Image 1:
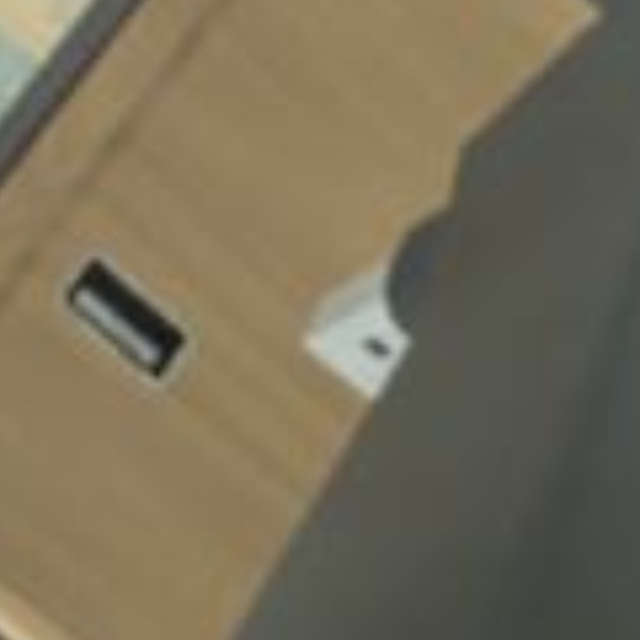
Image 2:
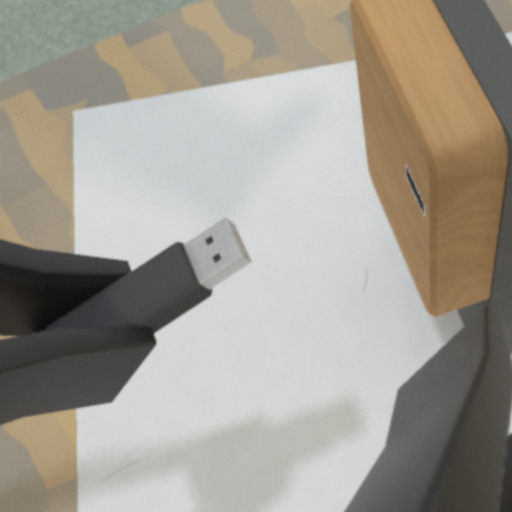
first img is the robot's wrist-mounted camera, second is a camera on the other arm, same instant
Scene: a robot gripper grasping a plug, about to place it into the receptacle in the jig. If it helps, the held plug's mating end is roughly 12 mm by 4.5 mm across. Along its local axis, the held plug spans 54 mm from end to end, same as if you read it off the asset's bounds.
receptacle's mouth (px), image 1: (126, 319)
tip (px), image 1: (371, 366)
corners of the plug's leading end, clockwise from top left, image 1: (322, 293), (440, 388), (419, 439), (299, 343)
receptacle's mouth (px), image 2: (415, 189)
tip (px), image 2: (238, 239)
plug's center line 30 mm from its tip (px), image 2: (131, 309)
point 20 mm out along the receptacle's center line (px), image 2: (336, 214)
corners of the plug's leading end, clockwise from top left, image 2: (225, 216), (235, 223), (252, 262), (242, 255)
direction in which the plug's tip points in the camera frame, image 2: [0.84, -0.55, -0.02]
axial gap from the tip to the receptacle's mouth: 43.1 mm
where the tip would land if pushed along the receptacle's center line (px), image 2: (413, 184)
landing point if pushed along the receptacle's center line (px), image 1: (134, 331)
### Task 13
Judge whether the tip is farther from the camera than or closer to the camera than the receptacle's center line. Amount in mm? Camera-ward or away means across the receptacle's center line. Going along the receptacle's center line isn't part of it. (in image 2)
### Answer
farther, 0.5 mm
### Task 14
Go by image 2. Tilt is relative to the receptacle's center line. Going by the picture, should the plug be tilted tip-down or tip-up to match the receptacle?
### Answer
tip-down
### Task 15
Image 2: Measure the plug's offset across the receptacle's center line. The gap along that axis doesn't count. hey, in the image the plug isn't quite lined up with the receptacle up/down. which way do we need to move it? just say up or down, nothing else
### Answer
down
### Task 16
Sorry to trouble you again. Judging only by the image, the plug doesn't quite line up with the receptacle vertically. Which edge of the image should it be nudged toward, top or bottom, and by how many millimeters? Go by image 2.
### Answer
Bottom, 1.3 mm
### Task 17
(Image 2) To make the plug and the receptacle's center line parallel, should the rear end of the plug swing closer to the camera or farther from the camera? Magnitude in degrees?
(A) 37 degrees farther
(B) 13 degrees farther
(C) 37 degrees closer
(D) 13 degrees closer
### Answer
D
